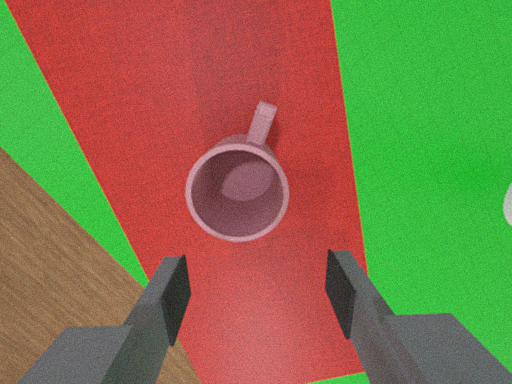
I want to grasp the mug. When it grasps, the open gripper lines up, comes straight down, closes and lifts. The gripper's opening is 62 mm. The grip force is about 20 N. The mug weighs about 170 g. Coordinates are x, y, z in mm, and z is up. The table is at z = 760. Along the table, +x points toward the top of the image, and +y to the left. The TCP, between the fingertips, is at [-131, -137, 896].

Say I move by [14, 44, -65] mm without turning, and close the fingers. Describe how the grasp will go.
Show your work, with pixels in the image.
Open fingertips: [148, 196] and [237, 193]
Their height above the table: 71 mm
Way in: clear.
The fingers overlap it by 7 mm from their tips.
Width at the pads: 5 mm
Once gripped, the pads press on it about 10° from head-on.
Weight: about 170 g
Center of mass: [242, 172], 35 mm horizontally from the middle of where it's gripped
The pads can hold that.
Answer: It's held firmly, and lifts cleanly.

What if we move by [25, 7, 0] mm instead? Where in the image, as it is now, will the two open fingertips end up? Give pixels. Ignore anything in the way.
[167, 224] and [315, 219]

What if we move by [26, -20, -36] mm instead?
[236, 193] and [345, 189]
